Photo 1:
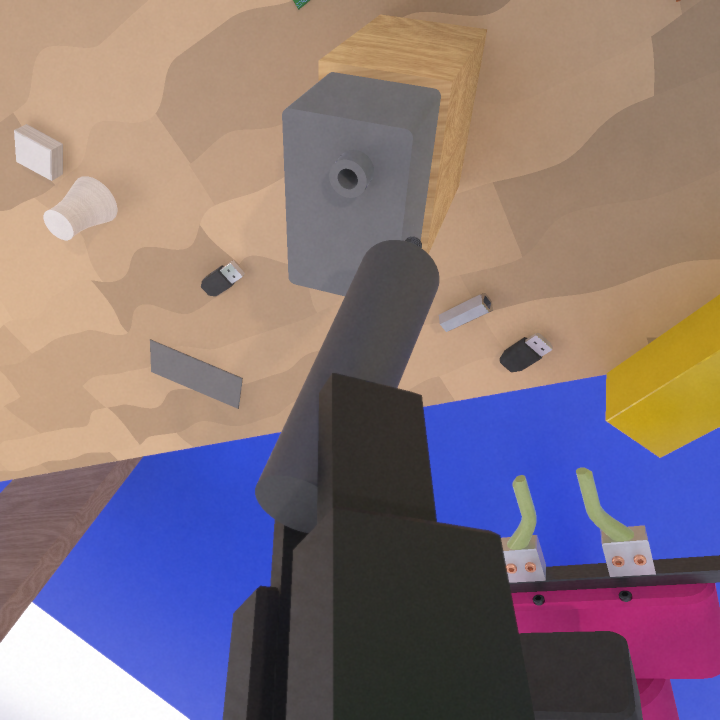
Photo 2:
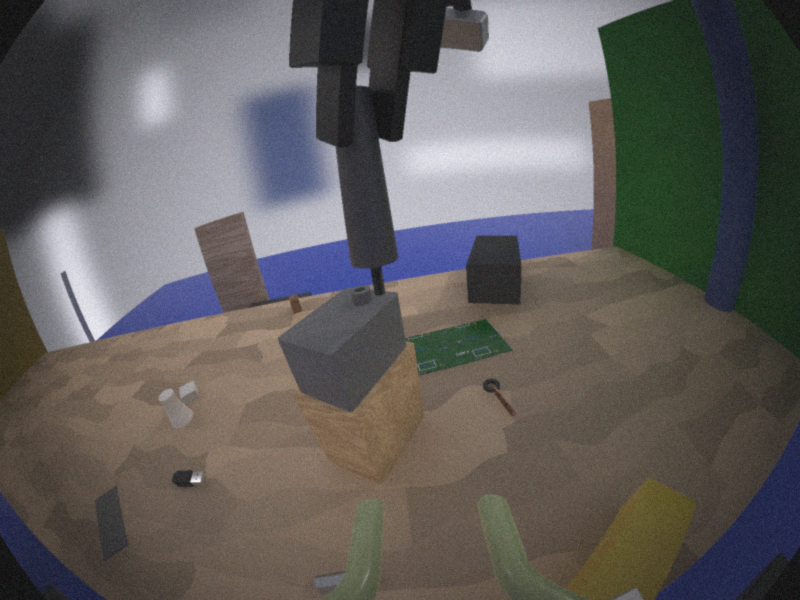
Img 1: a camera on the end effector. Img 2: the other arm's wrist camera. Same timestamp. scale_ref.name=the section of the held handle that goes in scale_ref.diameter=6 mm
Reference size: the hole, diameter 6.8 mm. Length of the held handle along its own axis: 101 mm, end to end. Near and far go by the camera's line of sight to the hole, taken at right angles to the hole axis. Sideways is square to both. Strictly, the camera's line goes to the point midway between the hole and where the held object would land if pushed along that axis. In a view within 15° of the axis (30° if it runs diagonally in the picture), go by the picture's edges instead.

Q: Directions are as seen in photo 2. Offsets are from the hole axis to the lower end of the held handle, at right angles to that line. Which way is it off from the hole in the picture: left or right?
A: Right
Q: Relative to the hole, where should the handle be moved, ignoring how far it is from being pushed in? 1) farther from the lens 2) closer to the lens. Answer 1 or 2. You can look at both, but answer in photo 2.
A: 1
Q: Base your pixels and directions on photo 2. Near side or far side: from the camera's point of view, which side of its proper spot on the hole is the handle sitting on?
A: Near side
